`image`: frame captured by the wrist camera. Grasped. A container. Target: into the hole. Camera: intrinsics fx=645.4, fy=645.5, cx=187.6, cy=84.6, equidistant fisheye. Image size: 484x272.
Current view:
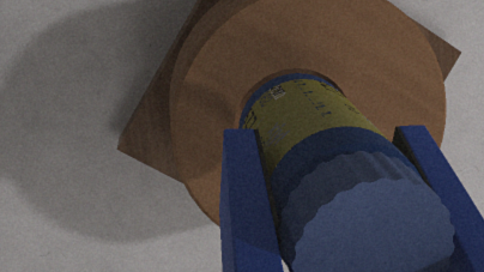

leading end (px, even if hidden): (293, 126)
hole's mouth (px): (294, 127)
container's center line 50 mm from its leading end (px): (347, 210)
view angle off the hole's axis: 21°
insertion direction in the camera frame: [-0.04, -0.24, 0.97]
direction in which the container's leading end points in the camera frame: [-0.04, -0.24, 0.97]

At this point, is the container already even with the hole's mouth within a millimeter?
no
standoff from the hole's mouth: 16.5 mm
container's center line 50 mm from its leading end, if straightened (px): (347, 210)
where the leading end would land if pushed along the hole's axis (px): (281, 108)

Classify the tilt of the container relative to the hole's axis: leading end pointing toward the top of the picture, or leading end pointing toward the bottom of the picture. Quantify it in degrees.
0°

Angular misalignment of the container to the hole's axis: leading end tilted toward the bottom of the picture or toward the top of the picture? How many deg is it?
0°

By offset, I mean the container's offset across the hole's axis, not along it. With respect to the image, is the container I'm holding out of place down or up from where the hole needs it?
up

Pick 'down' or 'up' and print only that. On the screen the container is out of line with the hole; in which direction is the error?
up

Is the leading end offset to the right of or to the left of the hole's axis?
left

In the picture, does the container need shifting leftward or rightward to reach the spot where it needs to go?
It needs shifting rightward.
